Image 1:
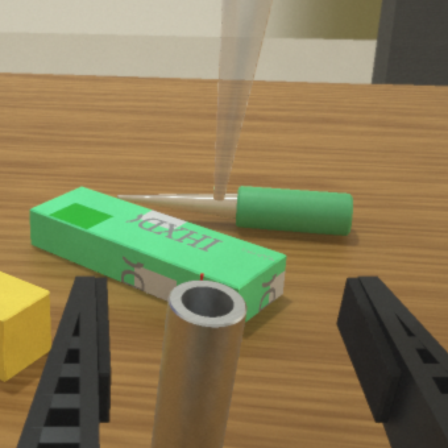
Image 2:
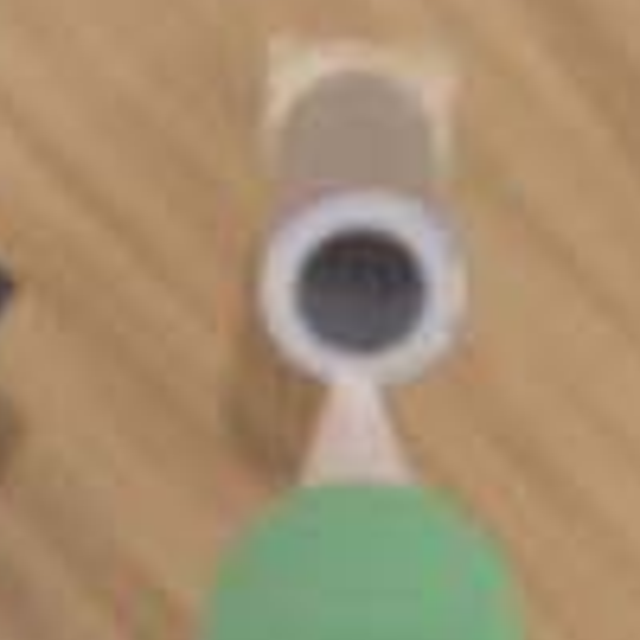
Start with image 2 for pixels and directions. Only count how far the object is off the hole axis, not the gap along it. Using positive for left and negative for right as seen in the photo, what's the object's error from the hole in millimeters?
+0.7 mm
